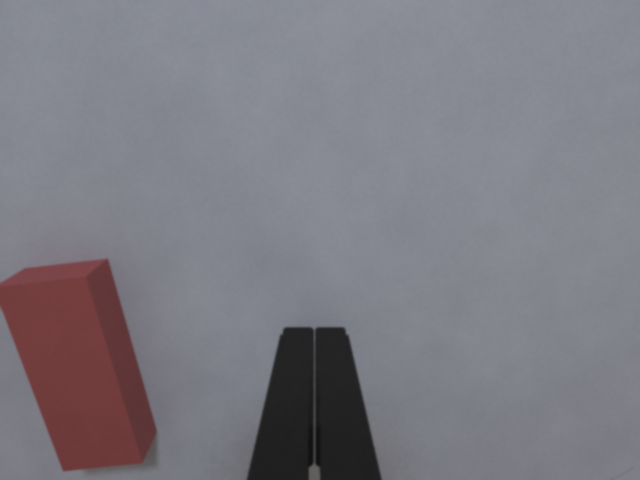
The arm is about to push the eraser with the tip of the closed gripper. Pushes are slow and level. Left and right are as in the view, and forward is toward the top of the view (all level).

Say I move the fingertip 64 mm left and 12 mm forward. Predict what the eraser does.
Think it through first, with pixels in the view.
The push goes from (314, 344) to (35, 301).
In the view, it goes mostly left.
The center of mass is at (84, 367).
The push's line passes above the center of mass.
Pushing left, above the center of mass, turns it counterclockwise.
Answer: It slides, and turns counterclockwise by about 40° (seen from above).
